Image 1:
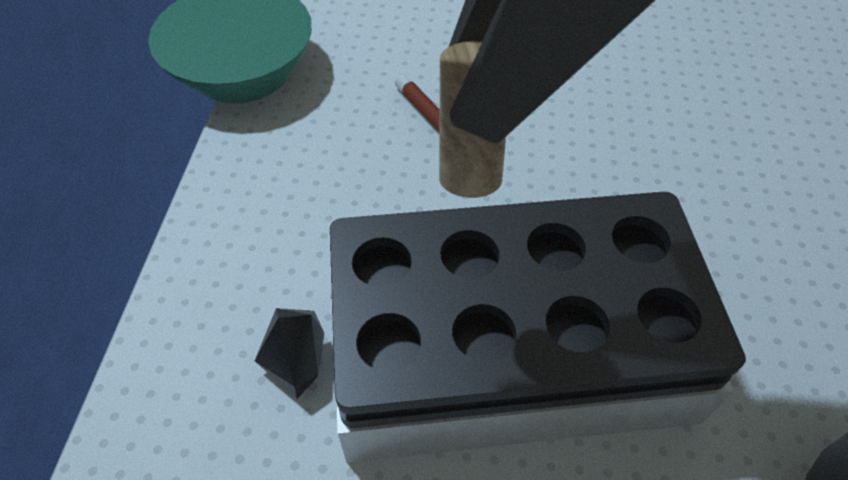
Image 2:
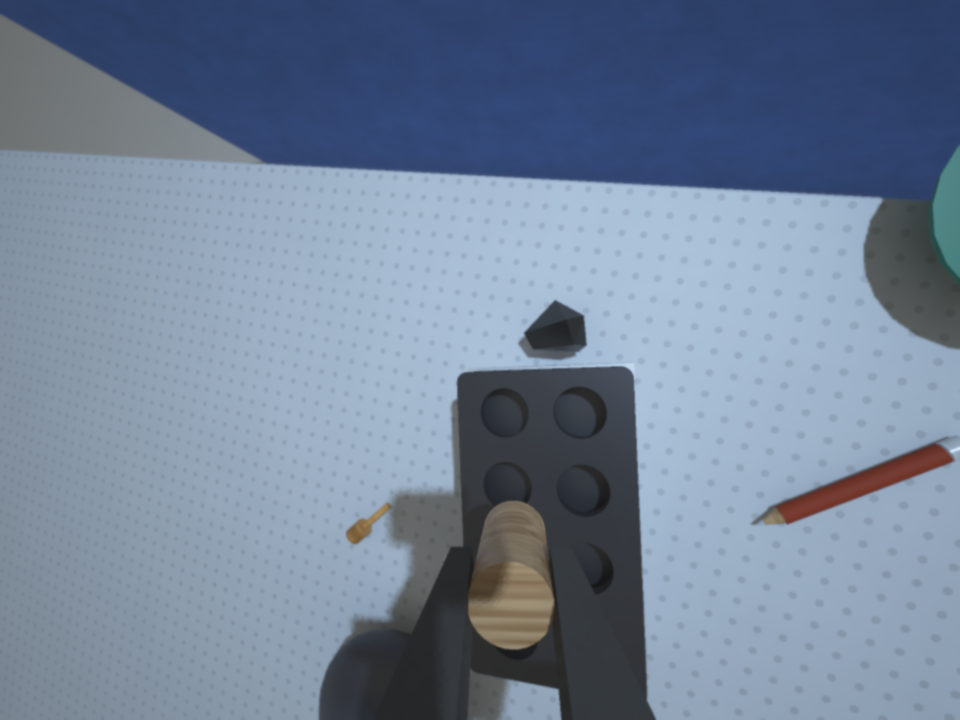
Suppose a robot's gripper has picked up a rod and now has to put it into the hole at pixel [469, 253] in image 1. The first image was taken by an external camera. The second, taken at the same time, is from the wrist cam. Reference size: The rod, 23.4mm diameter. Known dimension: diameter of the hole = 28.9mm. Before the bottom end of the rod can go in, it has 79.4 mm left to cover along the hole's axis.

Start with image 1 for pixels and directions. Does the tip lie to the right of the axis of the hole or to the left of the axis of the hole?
Left

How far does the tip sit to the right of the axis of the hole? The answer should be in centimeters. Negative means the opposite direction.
-0.3

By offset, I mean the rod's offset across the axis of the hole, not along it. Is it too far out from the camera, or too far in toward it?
Too far in toward the camera, 21 mm.

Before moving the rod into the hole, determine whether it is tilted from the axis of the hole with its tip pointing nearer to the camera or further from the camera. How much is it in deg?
11.3° nearer

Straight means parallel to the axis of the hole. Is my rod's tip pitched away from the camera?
No.
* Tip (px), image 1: (470, 178)
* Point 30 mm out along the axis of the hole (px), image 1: (474, 215)
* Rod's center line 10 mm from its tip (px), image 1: (471, 155)
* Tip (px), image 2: (514, 531)
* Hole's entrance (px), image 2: (582, 490)
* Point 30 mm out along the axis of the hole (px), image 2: (578, 509)
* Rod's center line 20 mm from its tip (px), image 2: (512, 556)
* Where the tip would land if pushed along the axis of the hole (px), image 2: (545, 475)
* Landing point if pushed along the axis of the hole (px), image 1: (460, 290)
